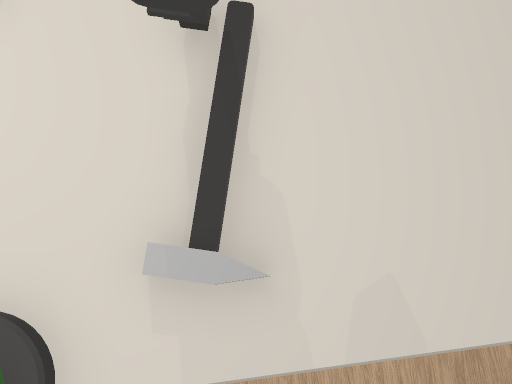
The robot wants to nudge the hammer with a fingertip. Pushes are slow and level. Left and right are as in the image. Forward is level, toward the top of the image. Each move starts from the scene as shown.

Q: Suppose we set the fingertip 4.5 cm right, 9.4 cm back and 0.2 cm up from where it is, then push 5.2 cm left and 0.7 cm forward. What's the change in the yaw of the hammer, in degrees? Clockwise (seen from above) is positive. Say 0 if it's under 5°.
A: -31

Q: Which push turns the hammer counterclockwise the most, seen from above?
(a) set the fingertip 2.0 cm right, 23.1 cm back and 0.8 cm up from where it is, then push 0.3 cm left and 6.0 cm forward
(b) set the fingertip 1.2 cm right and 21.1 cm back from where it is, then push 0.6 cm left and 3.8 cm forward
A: (a)

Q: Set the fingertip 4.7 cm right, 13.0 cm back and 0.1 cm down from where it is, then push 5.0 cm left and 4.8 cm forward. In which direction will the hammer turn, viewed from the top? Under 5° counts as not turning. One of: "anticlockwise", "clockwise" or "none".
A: anticlockwise
